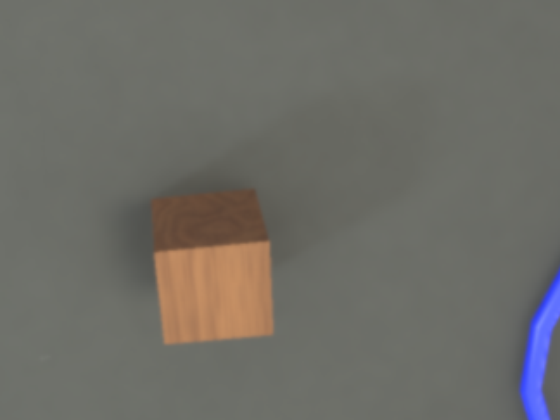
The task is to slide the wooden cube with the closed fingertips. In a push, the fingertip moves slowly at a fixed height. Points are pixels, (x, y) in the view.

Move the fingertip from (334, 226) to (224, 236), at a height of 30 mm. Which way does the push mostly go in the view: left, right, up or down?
left

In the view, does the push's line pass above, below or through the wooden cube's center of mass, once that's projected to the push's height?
Above it

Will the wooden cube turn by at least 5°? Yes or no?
Yes
